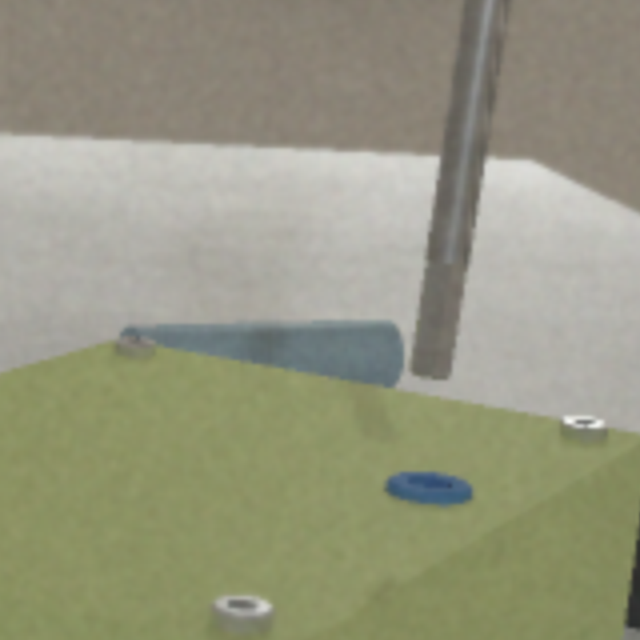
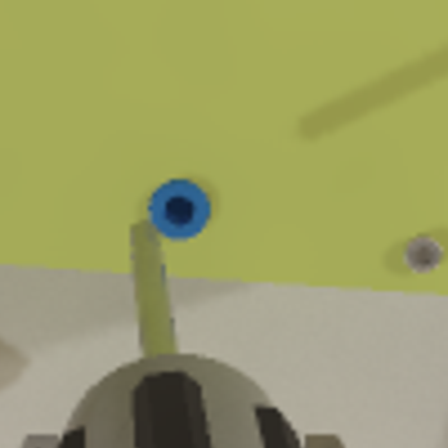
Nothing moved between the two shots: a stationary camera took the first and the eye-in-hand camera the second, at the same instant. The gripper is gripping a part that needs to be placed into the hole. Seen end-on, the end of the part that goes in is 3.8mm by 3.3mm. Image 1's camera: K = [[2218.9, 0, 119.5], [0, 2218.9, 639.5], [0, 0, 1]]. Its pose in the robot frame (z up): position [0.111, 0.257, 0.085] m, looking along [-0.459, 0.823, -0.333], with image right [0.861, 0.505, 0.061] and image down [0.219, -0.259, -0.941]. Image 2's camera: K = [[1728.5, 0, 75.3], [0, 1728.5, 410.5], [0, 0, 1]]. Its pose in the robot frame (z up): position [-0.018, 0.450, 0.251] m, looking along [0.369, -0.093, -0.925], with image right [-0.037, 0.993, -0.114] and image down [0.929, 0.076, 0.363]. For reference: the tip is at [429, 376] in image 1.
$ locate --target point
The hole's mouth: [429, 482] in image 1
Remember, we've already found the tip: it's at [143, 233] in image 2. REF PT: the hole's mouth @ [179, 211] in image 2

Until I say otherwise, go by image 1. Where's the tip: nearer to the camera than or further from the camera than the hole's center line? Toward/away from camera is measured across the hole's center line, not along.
nearer
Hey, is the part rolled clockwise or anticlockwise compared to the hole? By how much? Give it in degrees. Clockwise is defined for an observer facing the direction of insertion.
Hard to tell from this view: somewhere between 27° clockwise and 9° anticlockwise. I'd look again from closer, or from another side.
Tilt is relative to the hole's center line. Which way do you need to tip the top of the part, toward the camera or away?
toward
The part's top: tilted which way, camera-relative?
Away from the camera.
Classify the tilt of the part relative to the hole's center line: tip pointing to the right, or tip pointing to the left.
left
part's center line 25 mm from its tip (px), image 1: [474, 85]
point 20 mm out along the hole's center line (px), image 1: [454, 262]
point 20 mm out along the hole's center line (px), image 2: [169, 254]
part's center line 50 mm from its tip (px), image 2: [162, 375]
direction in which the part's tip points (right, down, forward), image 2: [0.00, -0.37, 0.93]
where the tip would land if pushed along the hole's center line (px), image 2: [150, 211]
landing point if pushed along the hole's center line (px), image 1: [416, 491]
